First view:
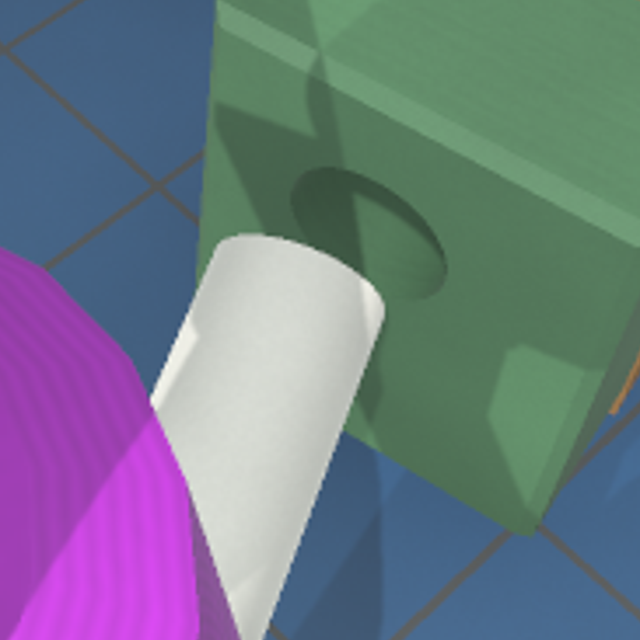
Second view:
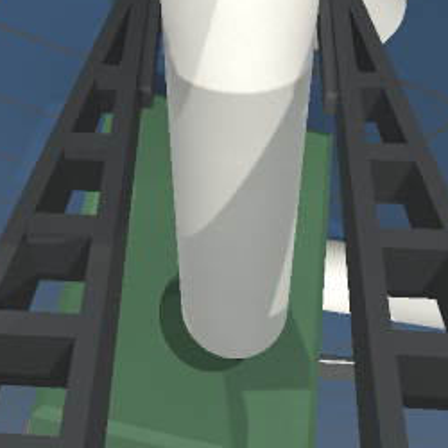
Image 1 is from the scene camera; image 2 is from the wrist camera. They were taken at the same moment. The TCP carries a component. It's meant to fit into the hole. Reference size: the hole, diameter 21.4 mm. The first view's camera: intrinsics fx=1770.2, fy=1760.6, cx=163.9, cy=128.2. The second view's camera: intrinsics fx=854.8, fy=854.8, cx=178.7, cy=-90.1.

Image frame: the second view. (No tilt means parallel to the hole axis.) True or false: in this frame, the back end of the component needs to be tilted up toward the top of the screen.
False
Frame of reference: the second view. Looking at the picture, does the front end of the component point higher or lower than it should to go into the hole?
lower
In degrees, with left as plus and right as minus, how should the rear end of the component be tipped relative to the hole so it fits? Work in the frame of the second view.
-11°
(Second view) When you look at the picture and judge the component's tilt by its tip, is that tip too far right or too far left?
The tip is too far right.
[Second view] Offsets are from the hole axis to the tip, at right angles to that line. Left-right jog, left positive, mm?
2.9 mm
